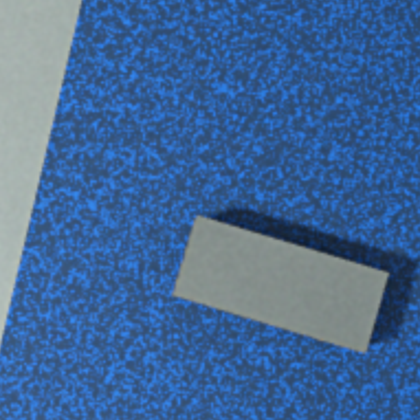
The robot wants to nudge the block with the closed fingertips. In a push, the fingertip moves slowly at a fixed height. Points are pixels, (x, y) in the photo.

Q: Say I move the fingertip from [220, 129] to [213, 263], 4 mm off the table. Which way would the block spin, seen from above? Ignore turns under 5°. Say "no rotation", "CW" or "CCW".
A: CCW
